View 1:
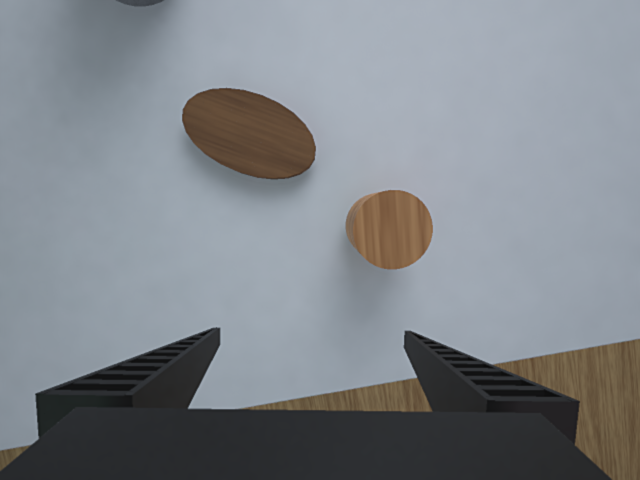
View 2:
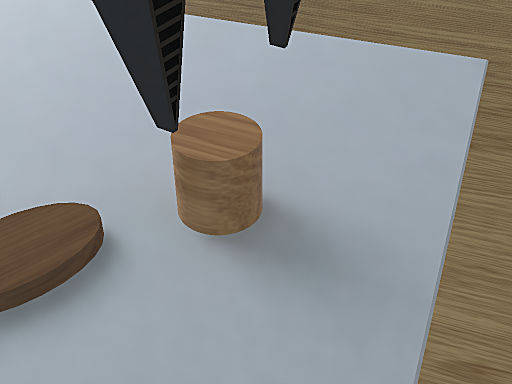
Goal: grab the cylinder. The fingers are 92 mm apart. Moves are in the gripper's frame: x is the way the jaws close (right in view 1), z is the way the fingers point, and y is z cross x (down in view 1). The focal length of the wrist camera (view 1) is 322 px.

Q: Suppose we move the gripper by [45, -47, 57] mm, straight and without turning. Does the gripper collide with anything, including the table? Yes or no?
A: No
